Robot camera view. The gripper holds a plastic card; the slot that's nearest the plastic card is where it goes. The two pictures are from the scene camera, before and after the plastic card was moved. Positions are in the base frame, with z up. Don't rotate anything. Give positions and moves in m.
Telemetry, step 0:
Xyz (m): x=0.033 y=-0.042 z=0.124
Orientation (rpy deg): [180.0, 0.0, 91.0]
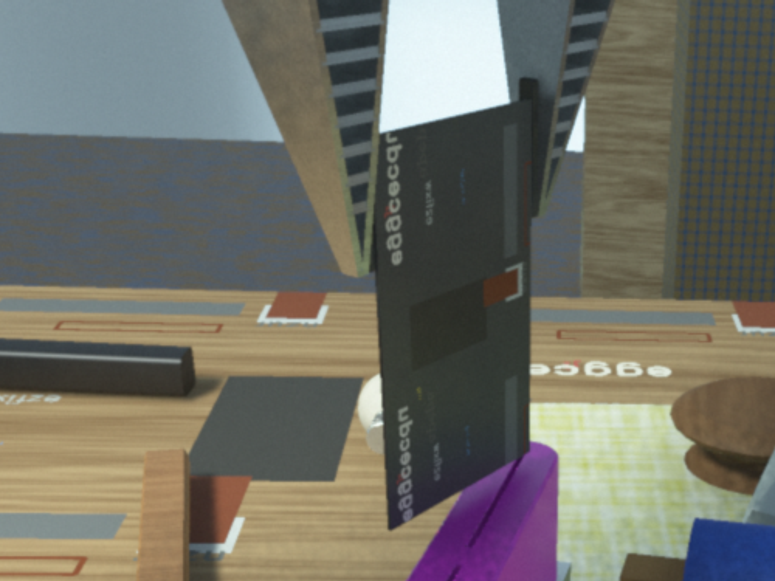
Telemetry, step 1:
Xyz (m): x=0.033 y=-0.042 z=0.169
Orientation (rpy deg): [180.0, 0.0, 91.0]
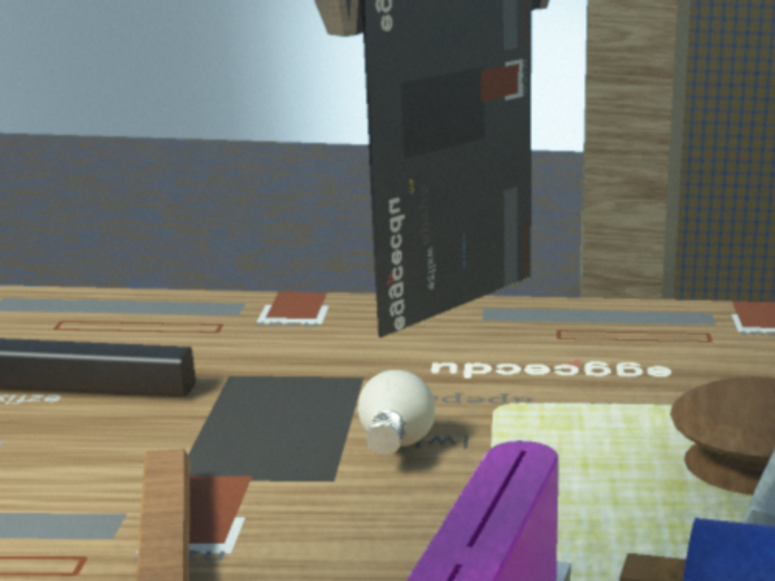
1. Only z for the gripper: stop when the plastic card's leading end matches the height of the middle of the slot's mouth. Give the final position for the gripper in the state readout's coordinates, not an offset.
x=0.033 y=-0.042 z=0.122
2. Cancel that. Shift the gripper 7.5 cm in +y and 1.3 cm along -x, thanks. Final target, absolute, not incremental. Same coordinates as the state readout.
x=0.020 y=0.033 z=0.169
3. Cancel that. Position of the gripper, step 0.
x=0.033 y=-0.042 z=0.124
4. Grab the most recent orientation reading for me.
[180.0, 0.0, 91.0]
